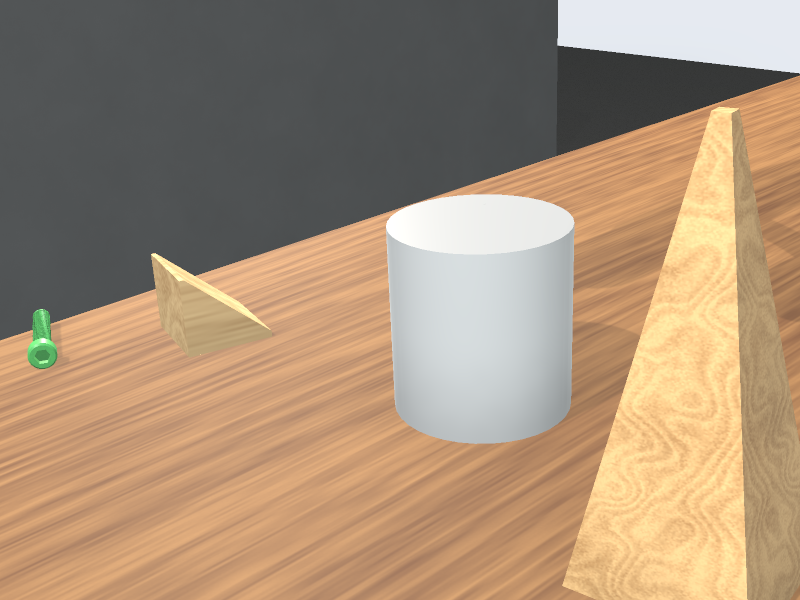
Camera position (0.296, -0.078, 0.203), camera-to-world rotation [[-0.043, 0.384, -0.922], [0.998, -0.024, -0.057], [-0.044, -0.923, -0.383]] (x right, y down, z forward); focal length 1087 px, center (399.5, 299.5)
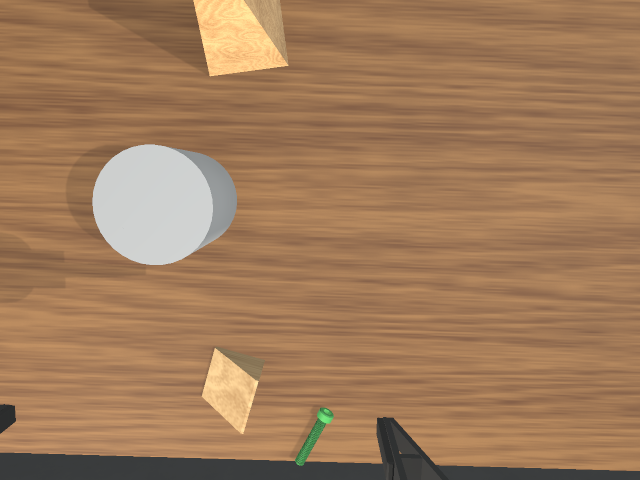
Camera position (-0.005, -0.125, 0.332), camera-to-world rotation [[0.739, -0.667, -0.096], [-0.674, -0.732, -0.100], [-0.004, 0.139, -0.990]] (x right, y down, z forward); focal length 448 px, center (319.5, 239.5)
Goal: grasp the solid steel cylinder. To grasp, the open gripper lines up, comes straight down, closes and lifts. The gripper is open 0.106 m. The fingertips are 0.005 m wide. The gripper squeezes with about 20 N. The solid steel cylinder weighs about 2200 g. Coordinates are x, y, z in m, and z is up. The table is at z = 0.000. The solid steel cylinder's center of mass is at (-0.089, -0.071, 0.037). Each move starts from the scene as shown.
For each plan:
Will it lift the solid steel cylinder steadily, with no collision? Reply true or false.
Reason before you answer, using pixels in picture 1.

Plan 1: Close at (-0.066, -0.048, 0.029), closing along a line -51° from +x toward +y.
Open fingertips: (431, 401) and (645, 318)
Their height above the table: 0.029 m
Way in: clear.
The fingers overlap it by 0.045 m from their tips.
They meet a corner or a slope.
That's too steep for friction to hold.
Answer: false

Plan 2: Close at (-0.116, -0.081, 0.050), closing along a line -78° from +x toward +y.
Open fingertips: (324, 272) and (580, 245)
Their height above the table: 0.050 m
Way in: clear.
The fingers overlap it by 0.025 m from their tips.
They meet a corner or a slope.
That's too steep for friction to hold.
Answer: false
